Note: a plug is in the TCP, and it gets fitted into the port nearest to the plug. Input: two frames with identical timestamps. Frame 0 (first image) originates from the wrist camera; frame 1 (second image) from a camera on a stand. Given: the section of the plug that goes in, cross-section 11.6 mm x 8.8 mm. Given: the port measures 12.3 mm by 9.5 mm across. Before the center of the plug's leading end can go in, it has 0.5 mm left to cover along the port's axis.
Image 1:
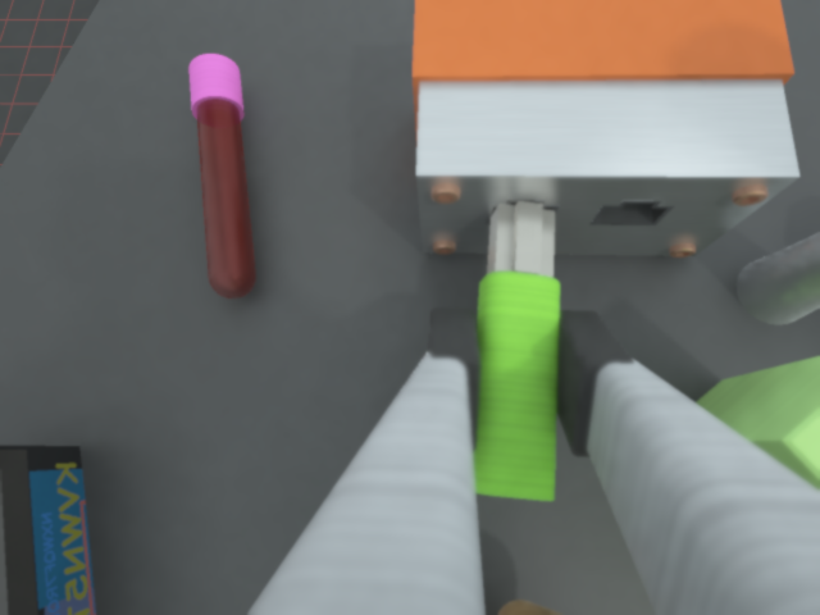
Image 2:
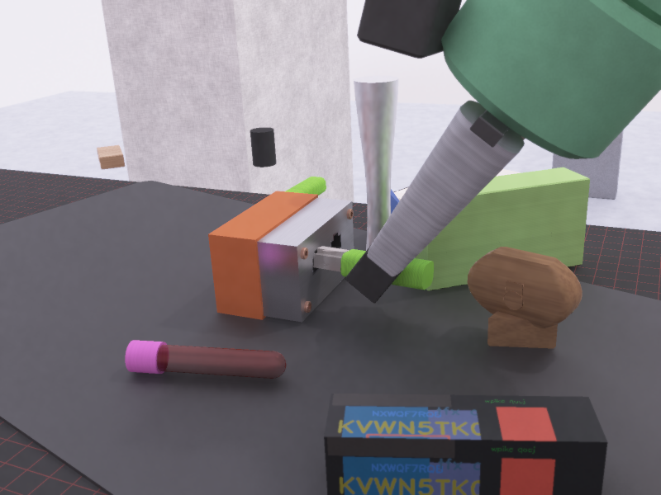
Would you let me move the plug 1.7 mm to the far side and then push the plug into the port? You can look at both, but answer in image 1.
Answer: No. Swing the plug's tail end 4 degrees right, pivoting on its tip. Roll it 9 degrees counterclockwise, as seen from its tail end. Then make that move, and slide it straight in.

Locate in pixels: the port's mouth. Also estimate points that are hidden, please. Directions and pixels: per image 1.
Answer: (520, 214)

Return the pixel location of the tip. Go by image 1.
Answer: (522, 213)

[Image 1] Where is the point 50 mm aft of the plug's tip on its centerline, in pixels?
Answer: (510, 463)

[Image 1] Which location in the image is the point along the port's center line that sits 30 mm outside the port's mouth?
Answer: (524, 354)

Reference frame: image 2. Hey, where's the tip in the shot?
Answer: (319, 258)

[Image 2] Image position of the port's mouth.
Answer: (318, 261)

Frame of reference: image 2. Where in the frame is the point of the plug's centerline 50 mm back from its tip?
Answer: (416, 273)

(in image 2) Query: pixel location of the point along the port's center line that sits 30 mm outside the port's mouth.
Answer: (376, 268)

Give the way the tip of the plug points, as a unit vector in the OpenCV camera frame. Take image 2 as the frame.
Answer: [-0.89, -0.13, 0.43]

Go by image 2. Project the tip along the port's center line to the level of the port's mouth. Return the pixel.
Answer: (318, 257)

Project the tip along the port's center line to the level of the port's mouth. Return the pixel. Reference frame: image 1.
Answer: (522, 211)

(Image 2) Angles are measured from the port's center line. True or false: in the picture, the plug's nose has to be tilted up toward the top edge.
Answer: False

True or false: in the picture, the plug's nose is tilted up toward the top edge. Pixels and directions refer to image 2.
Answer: True

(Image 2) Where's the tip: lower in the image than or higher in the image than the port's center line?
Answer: Higher
